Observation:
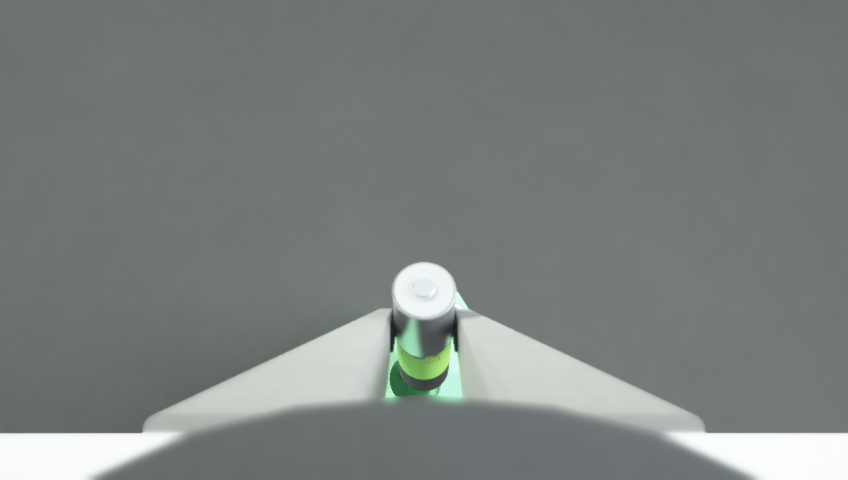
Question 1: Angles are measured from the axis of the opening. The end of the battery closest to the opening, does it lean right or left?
It leans right.
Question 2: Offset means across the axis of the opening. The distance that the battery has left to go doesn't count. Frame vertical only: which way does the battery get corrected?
Toward the bottom
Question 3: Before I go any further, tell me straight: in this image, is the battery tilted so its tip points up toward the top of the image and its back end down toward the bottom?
No
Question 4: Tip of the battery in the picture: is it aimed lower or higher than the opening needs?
lower
